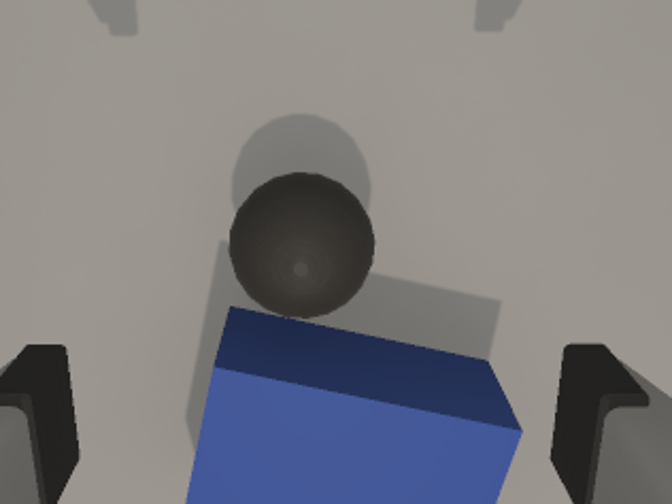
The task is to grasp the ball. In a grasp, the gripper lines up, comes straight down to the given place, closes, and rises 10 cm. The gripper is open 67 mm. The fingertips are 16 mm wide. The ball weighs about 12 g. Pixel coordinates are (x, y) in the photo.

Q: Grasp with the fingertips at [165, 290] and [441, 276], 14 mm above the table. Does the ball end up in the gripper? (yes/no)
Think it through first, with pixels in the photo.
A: Way in: clear.
The fingers overlap it by 19 mm from their tips.
Width at the pads: 33 mm
Once gripped, the pads press on it about 10° from head-on.
Weight: about 12 g
Center of mass: [301, 245], 10 mm horizontally from the middle of where it's gripped
The pads can hold that.
Answer: yes
